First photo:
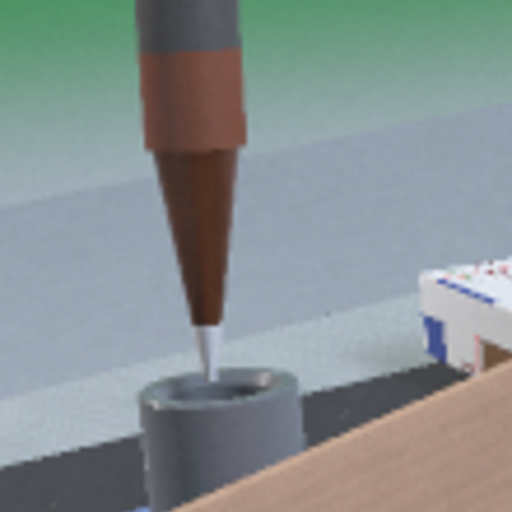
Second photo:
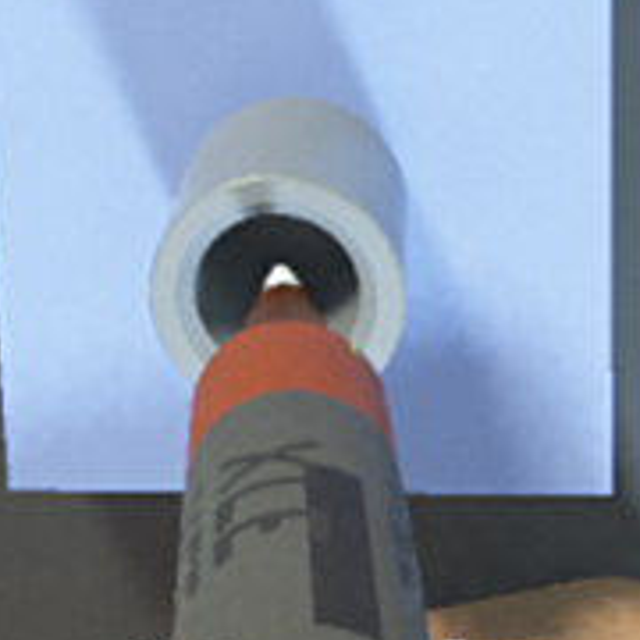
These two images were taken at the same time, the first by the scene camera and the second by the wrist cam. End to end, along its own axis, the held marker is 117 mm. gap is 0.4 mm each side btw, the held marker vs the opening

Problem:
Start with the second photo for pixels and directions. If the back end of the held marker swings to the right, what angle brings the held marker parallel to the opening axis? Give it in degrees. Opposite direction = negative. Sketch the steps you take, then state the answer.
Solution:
Leading end at (281, 275)
50 mm back along its center line: (291, 462)
If it were straight, that would be at (237, 493)
The difference has a component of 46.9 px to the right
At about 12.03 px/mm, that's 46.9 / 12.03 = 3.9 mm
Its back end leans asin(3.9 / 50) = 4° that way, so its leading end points to the left
So: -4
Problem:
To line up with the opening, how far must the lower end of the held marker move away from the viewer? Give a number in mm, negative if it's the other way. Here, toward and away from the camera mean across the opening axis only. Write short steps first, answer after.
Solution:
The second photo: leading end at (281, 275), opening at (275, 299)
The first photo: leading end at (210, 381), opening at (217, 386)
Let g be the gap along the axis, d the offset away from the second photo's camera, and s the offset to the right in the second photo
s ≈ 0.1 mm
In the second photo it looks -2.6 mm out along the axis: 0.38 g + 0.92 d = -2.6
In the first photo it looks 0.8 mm out along the axis: 0.97 g - 0.2 d + 0.1 s = 0.8
Solving: g = 0.2 mm, d = -2.9 mm
So: 2.9
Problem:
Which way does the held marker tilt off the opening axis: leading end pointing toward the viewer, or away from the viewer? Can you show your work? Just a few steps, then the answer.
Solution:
If it were straight, the held marker would be seen about 22° from end-on
It's seen about 18° from end-on
Its back end leans 22 - 18 = 4° toward the viewer, so its leading end points away from the viewer
So: away
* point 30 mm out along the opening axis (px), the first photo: (200, 213)
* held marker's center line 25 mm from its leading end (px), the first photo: (201, 236)
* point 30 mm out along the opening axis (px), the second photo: (251, 420)
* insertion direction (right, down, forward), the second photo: [0.11, -0.22, 0.97]
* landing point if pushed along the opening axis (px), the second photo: (281, 274)
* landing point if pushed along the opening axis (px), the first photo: (210, 383)
